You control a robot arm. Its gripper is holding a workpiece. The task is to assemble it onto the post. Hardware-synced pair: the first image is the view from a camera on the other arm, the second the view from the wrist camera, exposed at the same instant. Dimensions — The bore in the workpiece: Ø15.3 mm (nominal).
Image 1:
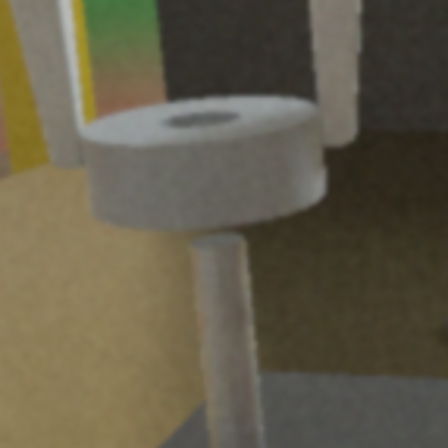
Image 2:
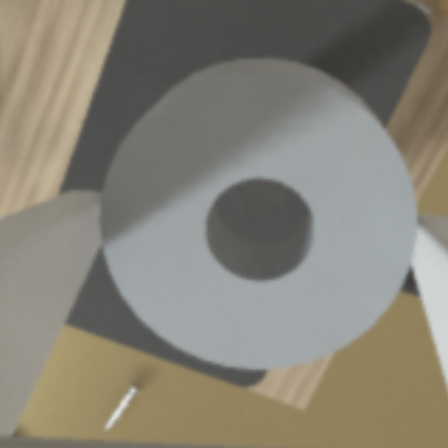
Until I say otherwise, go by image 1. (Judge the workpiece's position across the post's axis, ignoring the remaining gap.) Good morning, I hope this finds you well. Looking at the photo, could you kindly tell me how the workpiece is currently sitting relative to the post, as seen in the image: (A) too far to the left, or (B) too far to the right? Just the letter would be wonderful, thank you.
A
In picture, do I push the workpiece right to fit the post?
Yes
